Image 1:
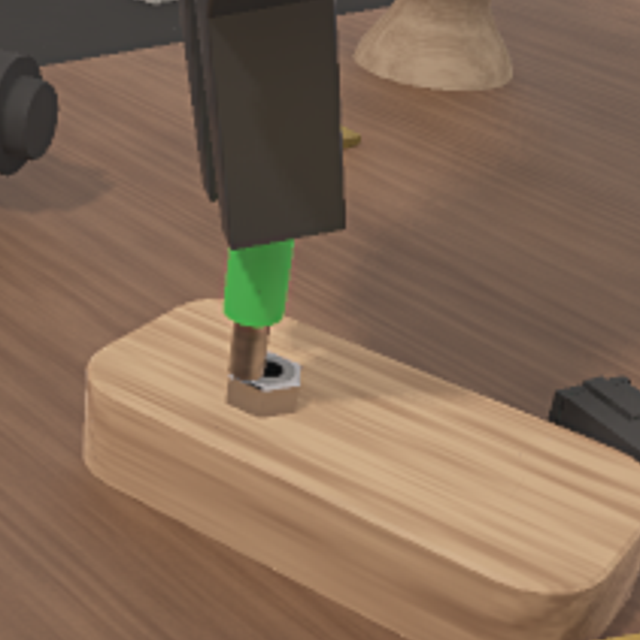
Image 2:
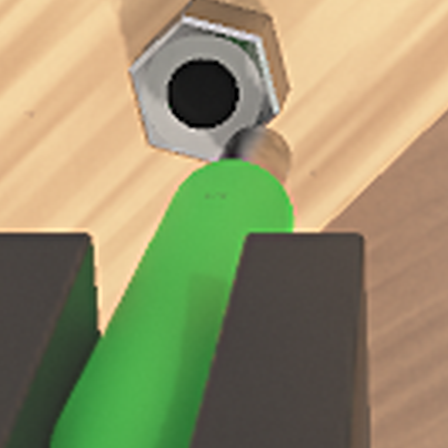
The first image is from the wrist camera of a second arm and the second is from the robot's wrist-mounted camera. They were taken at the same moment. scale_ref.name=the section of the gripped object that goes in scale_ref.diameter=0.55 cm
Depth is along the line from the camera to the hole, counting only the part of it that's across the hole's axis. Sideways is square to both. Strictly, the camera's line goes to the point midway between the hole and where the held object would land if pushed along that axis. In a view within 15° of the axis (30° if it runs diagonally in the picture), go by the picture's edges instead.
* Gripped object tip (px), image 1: [245, 376]
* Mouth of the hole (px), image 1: [265, 368]
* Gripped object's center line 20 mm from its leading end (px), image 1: [260, 257]
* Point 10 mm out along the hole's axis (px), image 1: [273, 312]
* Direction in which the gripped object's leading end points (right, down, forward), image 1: [-0.08, 0.84, 0.54]
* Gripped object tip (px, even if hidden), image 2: [258, 155]
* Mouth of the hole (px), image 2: [202, 93]
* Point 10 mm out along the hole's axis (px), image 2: [173, 147]
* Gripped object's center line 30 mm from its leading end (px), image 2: [168, 373]
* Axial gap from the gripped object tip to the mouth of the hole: 0.0015 m
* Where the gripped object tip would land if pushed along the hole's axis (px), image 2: [261, 147]
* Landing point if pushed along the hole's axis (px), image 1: [244, 384]
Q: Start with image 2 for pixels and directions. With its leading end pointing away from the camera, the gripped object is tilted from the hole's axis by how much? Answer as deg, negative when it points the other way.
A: 0
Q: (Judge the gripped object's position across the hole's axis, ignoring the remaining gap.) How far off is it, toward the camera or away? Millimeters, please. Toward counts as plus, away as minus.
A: -1.9 mm
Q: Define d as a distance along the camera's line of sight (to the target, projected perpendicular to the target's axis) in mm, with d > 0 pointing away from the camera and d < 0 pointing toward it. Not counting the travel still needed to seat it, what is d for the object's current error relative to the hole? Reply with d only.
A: 1.9
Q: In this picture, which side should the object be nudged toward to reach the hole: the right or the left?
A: It should be nudged toward the left.
